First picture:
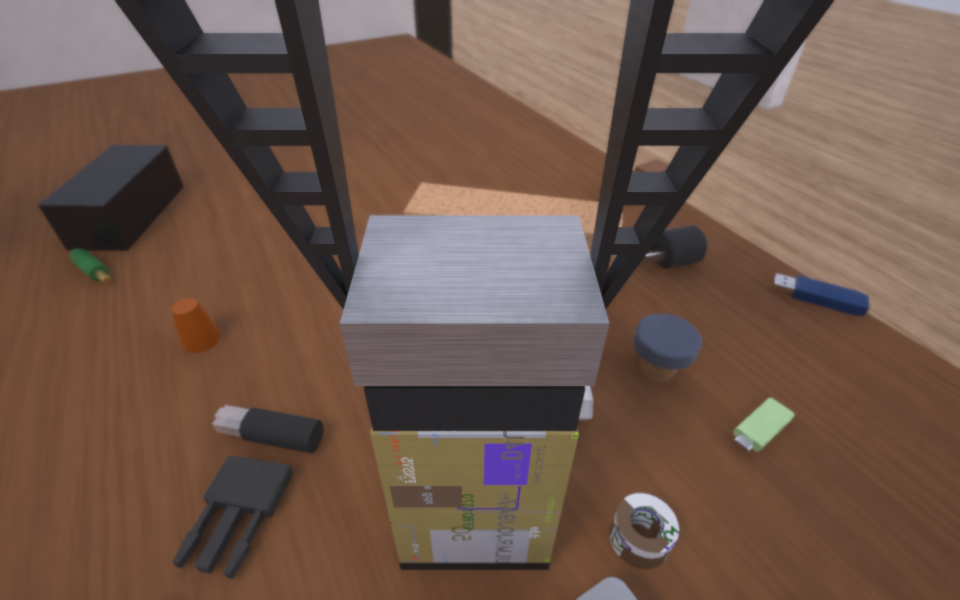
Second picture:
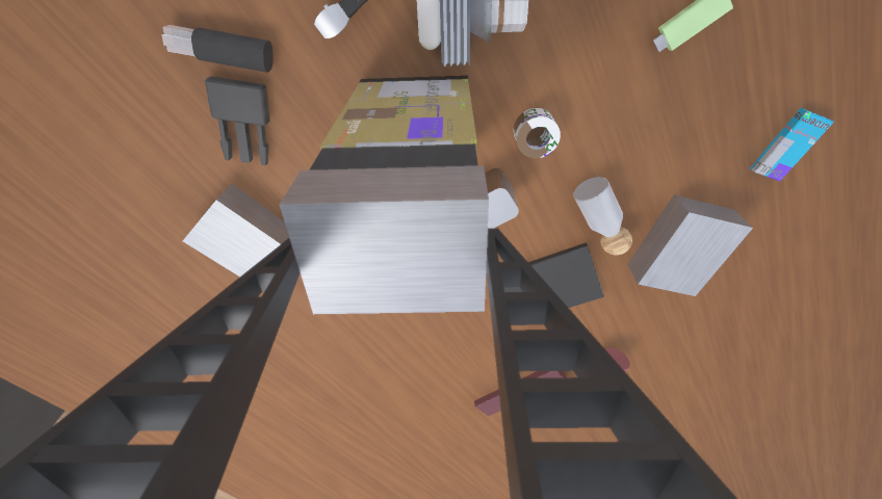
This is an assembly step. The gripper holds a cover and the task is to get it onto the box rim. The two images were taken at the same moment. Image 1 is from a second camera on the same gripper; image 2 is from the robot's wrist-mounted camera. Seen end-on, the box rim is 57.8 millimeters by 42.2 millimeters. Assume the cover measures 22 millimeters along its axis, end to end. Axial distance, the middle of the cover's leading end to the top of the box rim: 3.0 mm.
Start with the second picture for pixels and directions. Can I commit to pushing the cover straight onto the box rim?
Yes. It's lined up and straight, so slide it straight on.
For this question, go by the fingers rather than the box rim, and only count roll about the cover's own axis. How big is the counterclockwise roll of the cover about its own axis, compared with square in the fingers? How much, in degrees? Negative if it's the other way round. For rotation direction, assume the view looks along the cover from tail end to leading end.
0.0
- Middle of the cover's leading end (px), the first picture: (474, 324)
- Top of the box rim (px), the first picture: (474, 331)
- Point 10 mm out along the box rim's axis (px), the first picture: (474, 306)
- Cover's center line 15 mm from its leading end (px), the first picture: (474, 284)
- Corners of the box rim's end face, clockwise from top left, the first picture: (384, 285), (564, 285), (585, 389), (363, 389)
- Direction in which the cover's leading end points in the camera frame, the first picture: [0.00, 0.75, 0.66]
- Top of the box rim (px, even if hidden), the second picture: (398, 220)
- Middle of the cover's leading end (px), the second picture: (398, 224)
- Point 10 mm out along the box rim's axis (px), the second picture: (396, 235)
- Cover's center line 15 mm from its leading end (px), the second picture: (393, 249)
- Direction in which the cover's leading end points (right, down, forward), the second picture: [0.01, -0.60, 0.80]
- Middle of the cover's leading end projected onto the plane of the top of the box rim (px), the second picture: (398, 220)
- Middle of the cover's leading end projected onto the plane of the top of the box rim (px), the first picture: (474, 331)
